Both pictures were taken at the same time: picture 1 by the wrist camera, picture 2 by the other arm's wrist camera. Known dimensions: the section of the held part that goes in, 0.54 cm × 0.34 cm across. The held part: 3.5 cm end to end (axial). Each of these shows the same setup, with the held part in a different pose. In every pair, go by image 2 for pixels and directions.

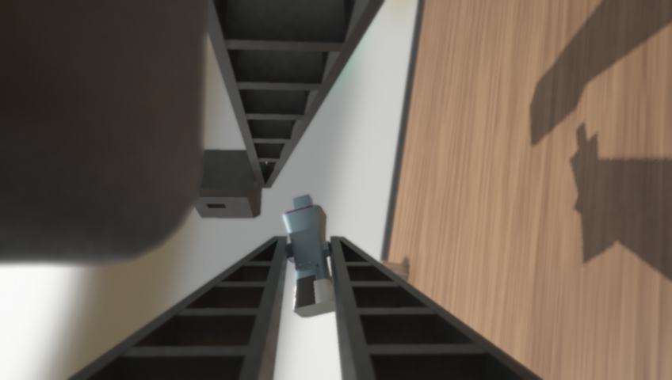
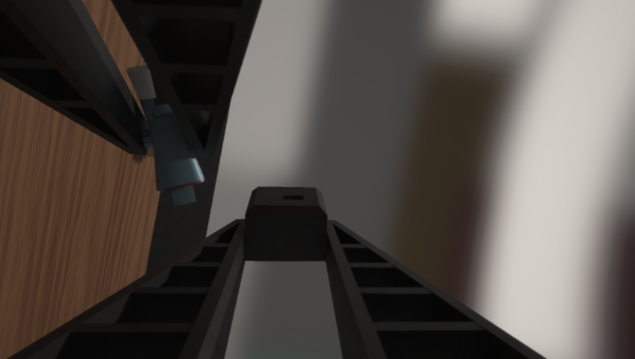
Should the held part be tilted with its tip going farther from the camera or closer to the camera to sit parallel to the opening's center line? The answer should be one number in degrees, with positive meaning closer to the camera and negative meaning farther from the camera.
7.0
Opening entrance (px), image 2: [293, 197]

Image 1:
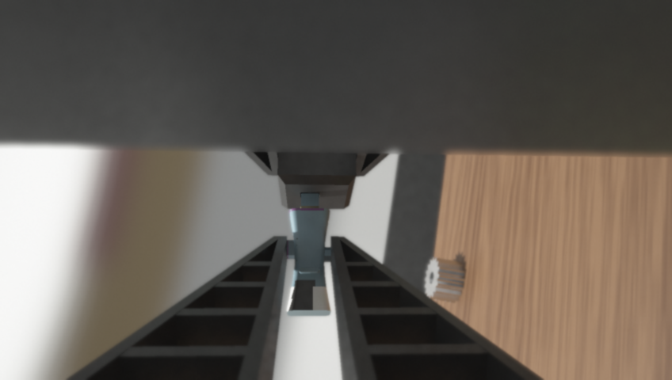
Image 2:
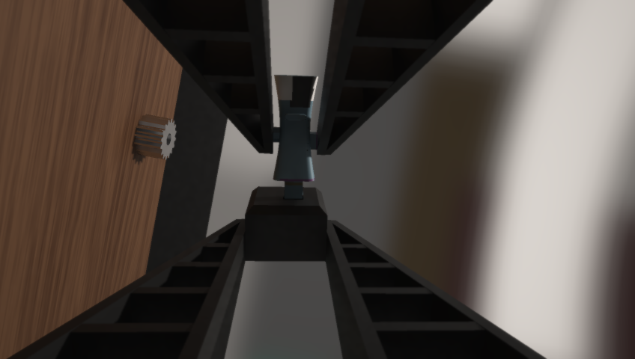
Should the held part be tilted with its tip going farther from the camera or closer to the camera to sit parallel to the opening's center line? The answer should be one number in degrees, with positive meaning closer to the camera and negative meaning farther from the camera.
0.0
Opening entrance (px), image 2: [293, 197]
